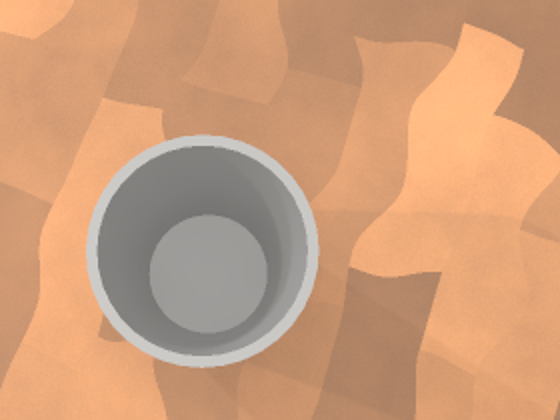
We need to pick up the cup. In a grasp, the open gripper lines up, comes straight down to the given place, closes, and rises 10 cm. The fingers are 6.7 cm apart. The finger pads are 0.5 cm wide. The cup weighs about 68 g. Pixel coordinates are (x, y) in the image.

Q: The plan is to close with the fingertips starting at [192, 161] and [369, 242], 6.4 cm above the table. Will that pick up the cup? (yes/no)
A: no
